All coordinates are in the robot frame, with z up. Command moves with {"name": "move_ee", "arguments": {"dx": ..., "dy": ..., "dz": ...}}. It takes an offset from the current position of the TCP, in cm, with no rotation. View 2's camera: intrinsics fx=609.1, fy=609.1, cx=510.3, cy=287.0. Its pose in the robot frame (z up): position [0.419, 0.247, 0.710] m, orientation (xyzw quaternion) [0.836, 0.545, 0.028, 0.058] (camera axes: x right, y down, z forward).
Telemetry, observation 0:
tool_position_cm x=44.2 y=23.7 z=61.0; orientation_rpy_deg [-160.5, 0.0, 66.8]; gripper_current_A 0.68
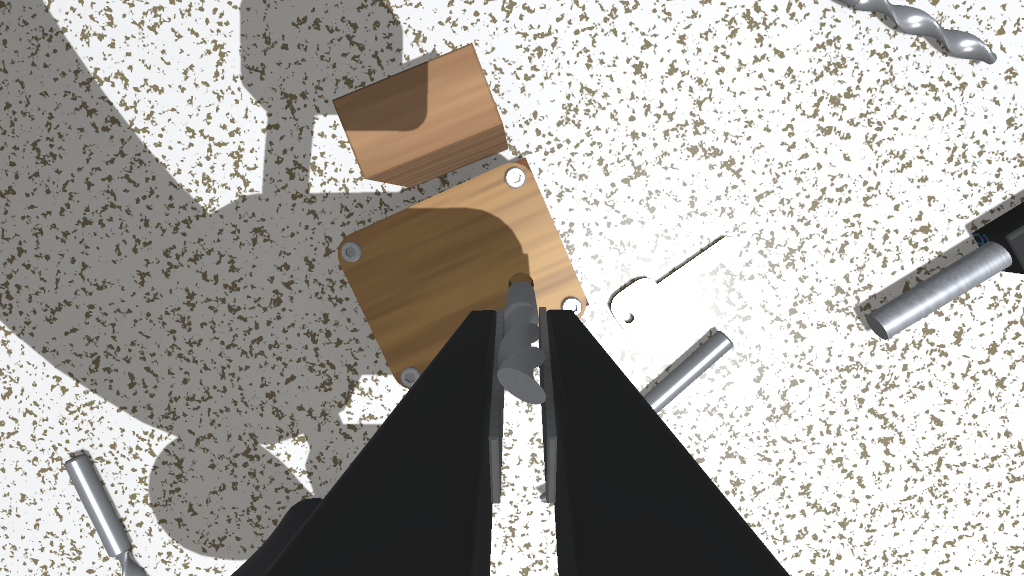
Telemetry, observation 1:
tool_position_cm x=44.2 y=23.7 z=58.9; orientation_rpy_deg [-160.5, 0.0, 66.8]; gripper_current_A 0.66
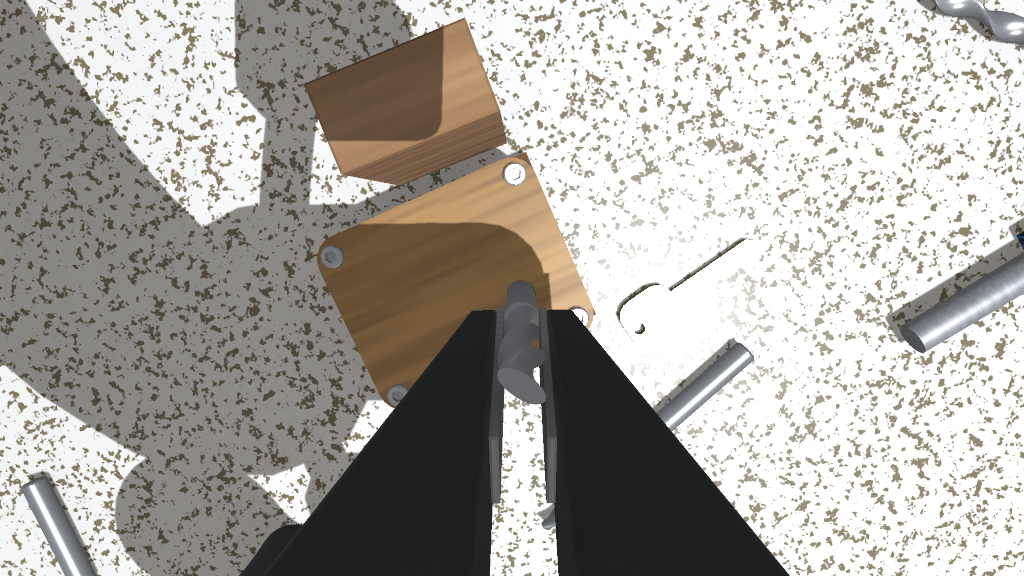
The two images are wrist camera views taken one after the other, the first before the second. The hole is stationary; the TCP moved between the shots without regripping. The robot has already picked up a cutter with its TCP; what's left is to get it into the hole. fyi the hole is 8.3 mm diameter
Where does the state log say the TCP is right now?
x=44.2 y=23.7 z=58.9
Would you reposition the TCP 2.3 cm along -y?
{"name": "move_ee", "arguments": {"dx": 0.0, "dy": -2.3, "dz": 0.0}}
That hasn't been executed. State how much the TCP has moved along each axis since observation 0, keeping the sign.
x=0.0 y=0.0 z=-2.1
